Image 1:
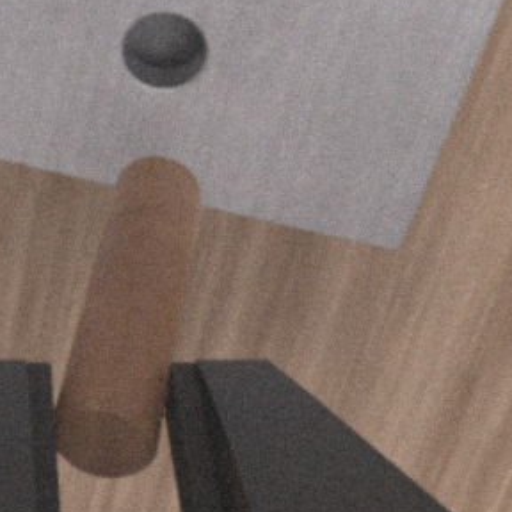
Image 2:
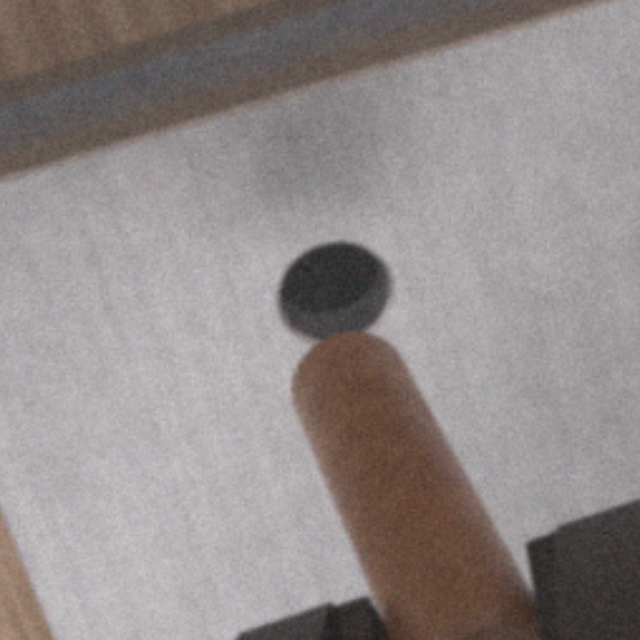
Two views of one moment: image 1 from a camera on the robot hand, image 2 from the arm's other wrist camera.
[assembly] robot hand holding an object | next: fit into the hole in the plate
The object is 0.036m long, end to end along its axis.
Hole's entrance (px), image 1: (164, 53)
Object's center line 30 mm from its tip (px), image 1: (114, 390)
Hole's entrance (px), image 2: (335, 295)
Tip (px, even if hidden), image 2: (346, 381)

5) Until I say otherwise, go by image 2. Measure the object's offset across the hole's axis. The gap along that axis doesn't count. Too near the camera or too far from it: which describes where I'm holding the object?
Too near the camera.

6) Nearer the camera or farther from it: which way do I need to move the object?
Farther from it.
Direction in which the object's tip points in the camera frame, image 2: [-0.19, -0.42, 0.89]
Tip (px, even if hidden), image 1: (158, 188)
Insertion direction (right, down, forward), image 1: [0.15, -0.52, 0.84]
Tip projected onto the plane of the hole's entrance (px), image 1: (167, 93)

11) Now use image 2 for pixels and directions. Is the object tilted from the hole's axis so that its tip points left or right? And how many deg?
Left, 4°

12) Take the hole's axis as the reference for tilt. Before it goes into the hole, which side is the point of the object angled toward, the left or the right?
It's angled toward the left.

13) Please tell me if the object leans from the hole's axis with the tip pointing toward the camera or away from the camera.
Away

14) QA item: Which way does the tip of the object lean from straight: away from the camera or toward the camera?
The tip leans 3° away from the camera.
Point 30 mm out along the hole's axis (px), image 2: (407, 501)
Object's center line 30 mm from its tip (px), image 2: (460, 614)
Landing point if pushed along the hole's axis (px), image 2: (303, 251)
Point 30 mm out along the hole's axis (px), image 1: (150, 196)
